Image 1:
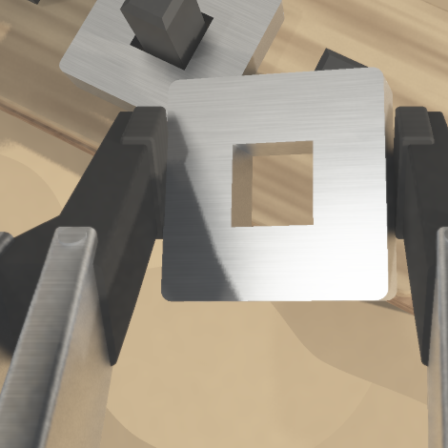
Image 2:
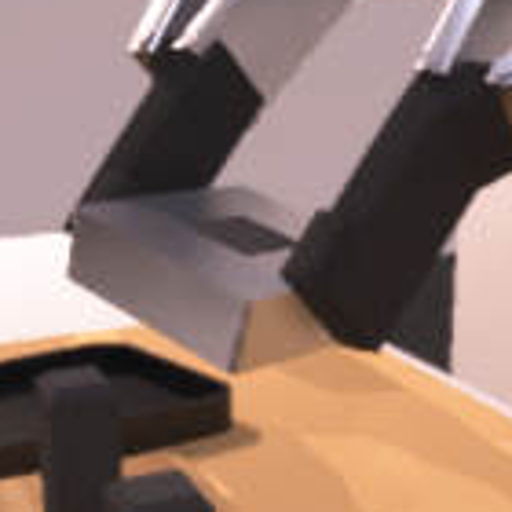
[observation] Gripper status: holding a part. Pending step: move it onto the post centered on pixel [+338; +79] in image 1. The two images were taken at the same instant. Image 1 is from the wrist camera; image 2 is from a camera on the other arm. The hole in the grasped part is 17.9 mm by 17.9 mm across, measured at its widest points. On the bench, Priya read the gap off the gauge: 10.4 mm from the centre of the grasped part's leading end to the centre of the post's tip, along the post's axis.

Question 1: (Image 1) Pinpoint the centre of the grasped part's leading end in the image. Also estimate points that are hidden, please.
(289, 193)
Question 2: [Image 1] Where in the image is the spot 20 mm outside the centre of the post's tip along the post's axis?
(340, 51)
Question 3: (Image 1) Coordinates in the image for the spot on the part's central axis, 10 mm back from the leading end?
(278, 186)
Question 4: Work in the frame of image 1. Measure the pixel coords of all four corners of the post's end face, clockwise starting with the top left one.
(329, 54), (364, 70), (347, 104), (312, 87)
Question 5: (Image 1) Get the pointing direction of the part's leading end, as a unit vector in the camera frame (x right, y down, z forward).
[0.21, 0.21, 0.96]
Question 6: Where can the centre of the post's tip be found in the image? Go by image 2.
(75, 376)
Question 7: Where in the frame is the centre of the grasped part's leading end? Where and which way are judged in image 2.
(229, 302)
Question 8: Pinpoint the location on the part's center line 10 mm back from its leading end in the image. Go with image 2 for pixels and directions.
(239, 256)
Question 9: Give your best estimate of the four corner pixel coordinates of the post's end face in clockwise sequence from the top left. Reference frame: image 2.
(45, 372), (93, 365), (105, 381), (56, 388)
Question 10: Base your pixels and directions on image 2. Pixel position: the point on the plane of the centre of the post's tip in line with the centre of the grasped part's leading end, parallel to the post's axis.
(228, 350)
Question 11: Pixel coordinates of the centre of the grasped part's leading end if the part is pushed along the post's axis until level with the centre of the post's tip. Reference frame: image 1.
(291, 201)
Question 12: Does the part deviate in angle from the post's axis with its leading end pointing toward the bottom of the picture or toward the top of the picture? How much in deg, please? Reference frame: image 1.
3° up
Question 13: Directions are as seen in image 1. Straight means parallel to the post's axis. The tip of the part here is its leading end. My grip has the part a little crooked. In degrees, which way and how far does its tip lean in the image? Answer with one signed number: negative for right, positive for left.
-12°
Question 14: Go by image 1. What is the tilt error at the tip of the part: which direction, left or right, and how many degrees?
Right, 12°
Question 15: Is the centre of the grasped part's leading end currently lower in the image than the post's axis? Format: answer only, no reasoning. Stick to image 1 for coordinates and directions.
yes
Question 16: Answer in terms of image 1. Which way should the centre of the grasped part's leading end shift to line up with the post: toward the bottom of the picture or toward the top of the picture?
up
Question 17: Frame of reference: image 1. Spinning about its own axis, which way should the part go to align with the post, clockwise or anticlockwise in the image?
It should go clockwise.
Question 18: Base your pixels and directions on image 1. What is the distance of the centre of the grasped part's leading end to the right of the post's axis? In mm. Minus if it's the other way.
-11.5
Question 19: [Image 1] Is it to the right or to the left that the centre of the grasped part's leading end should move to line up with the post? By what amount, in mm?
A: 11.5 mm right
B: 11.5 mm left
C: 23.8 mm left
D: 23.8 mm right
A
